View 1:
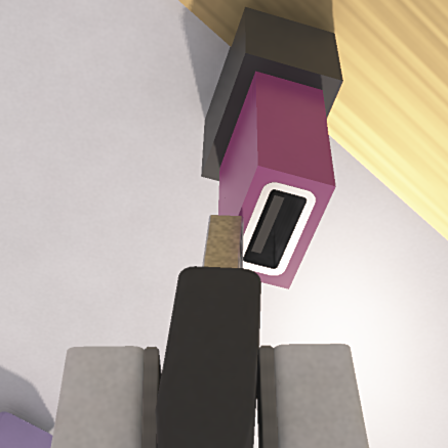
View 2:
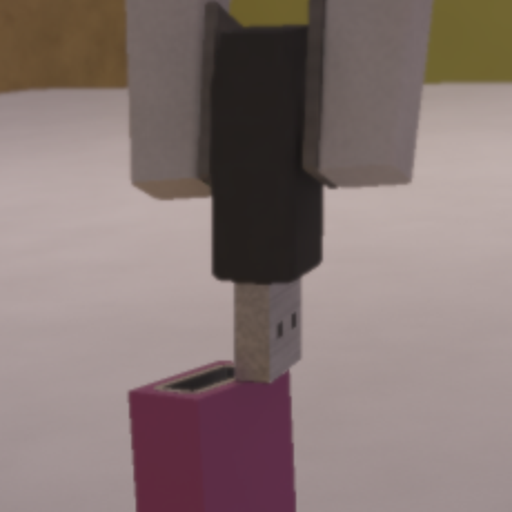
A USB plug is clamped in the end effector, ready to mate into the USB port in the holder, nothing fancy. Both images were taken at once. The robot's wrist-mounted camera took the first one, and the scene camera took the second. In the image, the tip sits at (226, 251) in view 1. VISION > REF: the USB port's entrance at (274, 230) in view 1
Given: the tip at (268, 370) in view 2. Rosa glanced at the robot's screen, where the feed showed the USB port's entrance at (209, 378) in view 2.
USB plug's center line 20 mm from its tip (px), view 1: (214, 354)
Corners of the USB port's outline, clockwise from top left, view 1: (271, 188), (308, 197), (276, 270), (241, 261)
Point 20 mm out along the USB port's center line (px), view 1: (278, 334)
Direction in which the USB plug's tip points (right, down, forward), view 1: [0.07, -0.56, 0.82]
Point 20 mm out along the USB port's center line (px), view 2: (199, 212)
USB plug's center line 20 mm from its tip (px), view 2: (268, 204)
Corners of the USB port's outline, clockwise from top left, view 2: (160, 388), (224, 366), (257, 369), (193, 392)
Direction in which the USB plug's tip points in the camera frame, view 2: [0.05, 0.96, 0.28]
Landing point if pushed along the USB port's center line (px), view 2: (268, 373)
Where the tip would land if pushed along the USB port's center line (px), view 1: (226, 249)
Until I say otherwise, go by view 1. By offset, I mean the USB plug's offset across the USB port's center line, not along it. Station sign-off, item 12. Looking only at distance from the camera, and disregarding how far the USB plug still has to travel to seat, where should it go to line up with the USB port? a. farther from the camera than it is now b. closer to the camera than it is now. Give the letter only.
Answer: b
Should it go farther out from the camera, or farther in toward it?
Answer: Farther in toward the camera, 3.1 mm.
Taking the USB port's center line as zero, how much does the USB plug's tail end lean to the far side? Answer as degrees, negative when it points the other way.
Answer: -1.0
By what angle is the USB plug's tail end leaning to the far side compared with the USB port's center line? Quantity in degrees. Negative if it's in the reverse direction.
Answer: -1.0
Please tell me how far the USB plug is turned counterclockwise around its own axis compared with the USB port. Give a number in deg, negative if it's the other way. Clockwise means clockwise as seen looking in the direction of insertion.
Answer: +17.2
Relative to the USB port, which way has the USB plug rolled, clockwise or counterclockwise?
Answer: Counterclockwise
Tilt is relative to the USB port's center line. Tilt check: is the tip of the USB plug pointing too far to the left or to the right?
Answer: right
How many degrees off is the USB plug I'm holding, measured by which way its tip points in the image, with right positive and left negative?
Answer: 3.0°
